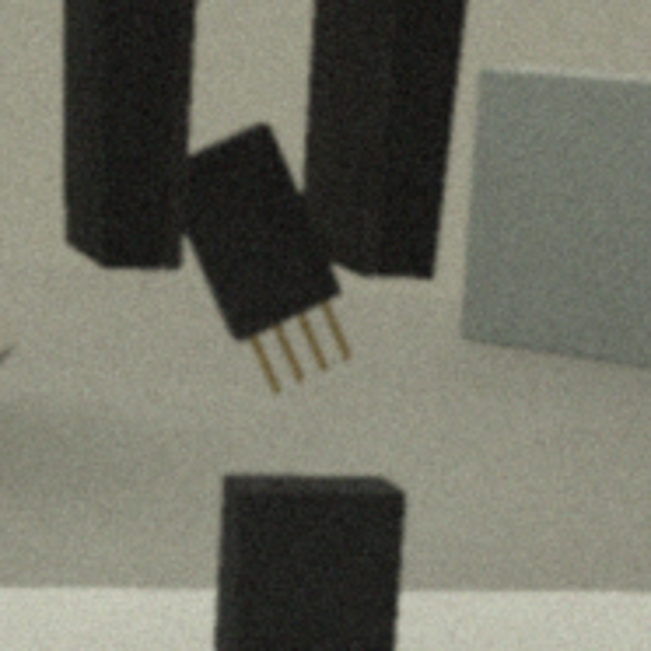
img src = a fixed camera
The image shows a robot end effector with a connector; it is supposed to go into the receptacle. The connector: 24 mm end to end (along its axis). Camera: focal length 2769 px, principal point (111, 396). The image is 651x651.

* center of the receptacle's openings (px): (314, 483)
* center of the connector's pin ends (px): (313, 375)
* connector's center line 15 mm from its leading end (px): (251, 234)
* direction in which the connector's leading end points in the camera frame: [0.41, 0.89, 0.20]
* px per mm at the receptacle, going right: 10.4
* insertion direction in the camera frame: [-0.05, 0.99, 0.15]
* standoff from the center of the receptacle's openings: 10.5 mm
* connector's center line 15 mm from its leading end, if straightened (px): (322, 220)
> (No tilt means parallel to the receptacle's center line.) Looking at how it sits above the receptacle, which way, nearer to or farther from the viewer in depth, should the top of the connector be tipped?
Away from the viewer
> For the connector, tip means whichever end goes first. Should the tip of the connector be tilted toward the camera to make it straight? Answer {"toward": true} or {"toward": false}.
{"toward": true}
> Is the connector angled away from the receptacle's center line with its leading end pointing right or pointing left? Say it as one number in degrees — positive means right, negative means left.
+26
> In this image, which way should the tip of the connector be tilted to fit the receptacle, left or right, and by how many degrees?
Left, 26 degrees
